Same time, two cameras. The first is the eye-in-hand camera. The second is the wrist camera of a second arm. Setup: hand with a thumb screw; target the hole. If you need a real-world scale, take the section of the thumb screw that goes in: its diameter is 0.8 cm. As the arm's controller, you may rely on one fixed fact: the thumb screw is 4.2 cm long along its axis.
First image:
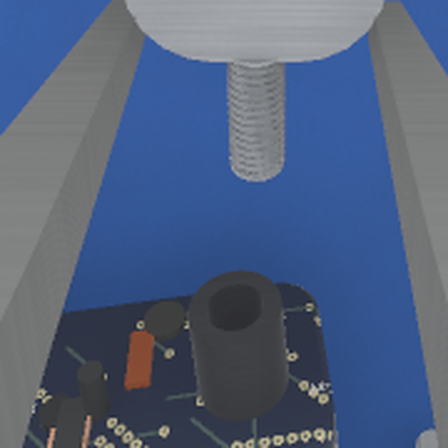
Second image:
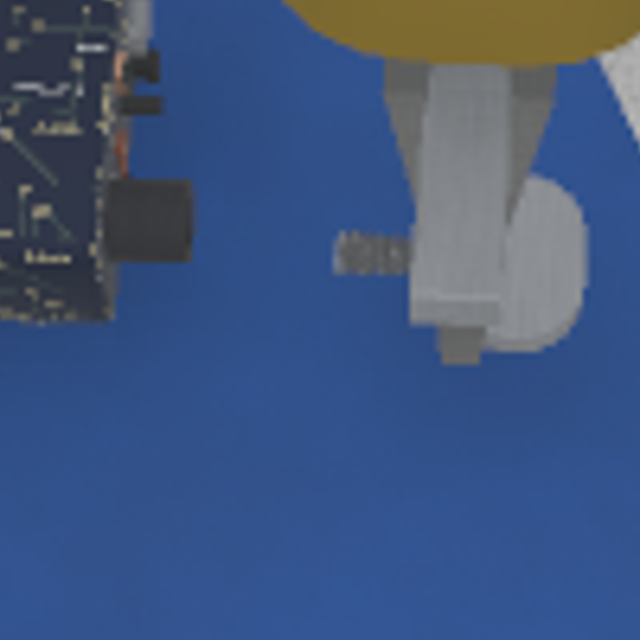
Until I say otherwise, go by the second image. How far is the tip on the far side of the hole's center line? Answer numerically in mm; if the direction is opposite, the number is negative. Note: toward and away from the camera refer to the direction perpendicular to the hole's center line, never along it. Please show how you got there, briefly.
The second image: tip at (338, 252), hole at (190, 222)
The first image: tip at (257, 163), hole at (235, 306)
Let g be the gap along the axis, d the offset away from the second image's camera, and s the offset downward in the second image
s ≈ 4.6 mm
In the second image it looks 25.2 mm out along the axis: 1.0 g + 0.08 d = 25.2
In the first image it looks 17.3 mm out along the axis: 0.71 g + 0.65 d + 0.29 s = 17.3
Solving: g = 25.5 mm, d = -3.2 mm
Answer: -3.2

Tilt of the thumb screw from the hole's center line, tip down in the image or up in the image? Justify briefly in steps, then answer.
Tip at (338, 252)
30 mm back along its center line: (515, 261)
If it were straight, that would be at (514, 254)
The difference has a component of 6.4 px down in the image
At about 5.88 px/mm, that's 6.4 / 5.88 = 1.1 mm
Its rear end leans asin(1.1 / 30) = 2° that way, so its tip points up in the image
Answer: Up

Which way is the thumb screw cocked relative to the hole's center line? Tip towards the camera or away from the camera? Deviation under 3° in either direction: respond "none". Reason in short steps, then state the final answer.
If it were straight, the thumb screw would be seen about 90° from end-on
It's seen about 85° from end-on
Its rear end leans 90 - 85 = 5° towards the camera, so its tip points away from the camera
Answer: Away
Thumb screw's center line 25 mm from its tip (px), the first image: (255, 7)
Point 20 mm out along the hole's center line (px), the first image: (222, 197)
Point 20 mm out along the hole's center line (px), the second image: (306, 224)
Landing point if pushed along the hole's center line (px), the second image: (188, 248)
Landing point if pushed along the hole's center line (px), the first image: (271, 304)
